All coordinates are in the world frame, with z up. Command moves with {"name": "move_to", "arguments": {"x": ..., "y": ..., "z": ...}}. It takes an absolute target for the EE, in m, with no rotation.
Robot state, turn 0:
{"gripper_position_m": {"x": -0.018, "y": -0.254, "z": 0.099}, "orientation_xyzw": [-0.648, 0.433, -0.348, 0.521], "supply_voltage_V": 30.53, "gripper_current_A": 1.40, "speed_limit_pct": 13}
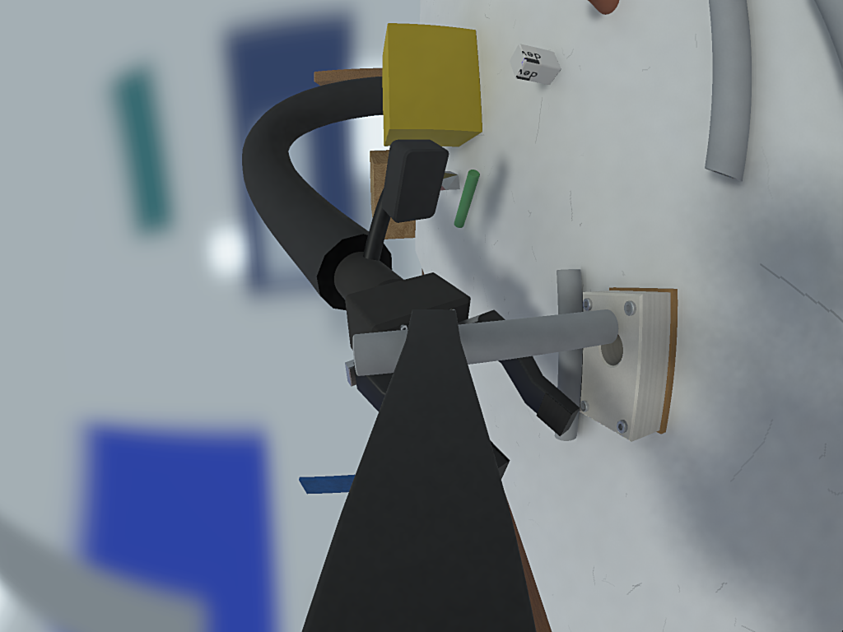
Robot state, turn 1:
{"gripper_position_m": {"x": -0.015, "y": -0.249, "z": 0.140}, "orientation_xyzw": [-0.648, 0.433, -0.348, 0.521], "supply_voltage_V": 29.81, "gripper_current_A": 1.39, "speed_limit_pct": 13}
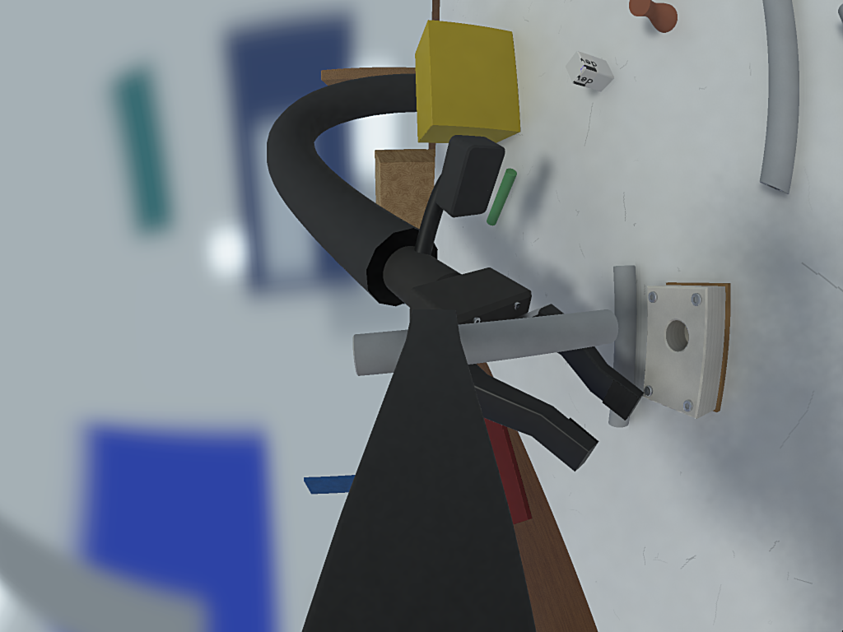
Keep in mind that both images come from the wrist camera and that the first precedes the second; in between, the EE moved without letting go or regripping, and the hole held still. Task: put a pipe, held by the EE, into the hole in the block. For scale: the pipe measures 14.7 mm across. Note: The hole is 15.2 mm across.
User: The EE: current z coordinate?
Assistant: 0.140
